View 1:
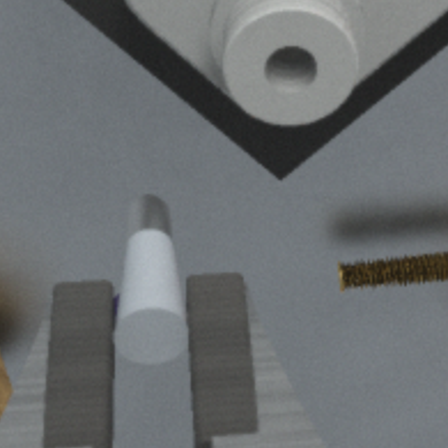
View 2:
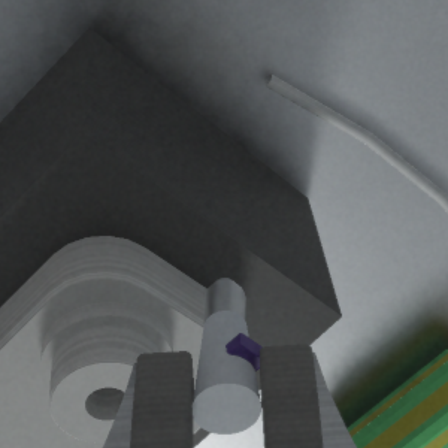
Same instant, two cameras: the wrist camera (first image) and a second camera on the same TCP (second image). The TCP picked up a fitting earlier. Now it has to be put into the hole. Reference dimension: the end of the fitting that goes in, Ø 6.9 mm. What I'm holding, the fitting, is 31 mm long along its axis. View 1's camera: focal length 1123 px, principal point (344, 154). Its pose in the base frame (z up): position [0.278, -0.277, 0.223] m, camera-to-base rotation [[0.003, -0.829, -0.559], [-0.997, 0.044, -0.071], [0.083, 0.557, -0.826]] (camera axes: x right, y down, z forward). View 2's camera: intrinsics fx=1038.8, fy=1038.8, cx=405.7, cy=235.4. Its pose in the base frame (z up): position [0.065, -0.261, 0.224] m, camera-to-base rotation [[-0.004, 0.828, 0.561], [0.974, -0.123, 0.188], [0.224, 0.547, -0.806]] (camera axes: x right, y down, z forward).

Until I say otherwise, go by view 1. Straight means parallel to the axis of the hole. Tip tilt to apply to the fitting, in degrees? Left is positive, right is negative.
-4°
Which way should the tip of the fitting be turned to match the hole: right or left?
Right
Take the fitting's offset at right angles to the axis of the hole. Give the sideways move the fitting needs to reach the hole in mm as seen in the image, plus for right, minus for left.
+21.2 mm
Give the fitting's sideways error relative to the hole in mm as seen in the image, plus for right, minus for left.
-21.2 mm
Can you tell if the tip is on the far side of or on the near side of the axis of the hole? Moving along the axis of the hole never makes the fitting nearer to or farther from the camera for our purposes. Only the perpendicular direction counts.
Far side
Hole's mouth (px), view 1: (291, 69)
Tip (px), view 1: (149, 203)
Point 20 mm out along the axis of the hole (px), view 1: (297, 143)
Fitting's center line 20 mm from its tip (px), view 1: (150, 285)
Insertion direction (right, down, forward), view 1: [-0.08, -0.56, 0.83]
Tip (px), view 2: (224, 286)
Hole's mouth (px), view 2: (107, 404)
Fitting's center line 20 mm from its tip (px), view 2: (225, 362)
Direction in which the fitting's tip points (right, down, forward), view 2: [-0.15, -0.55, 0.82]
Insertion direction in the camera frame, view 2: [-0.22, -0.55, 0.81]
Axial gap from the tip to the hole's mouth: 0.3 mm
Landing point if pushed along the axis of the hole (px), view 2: (224, 285)
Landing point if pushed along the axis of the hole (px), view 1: (149, 202)
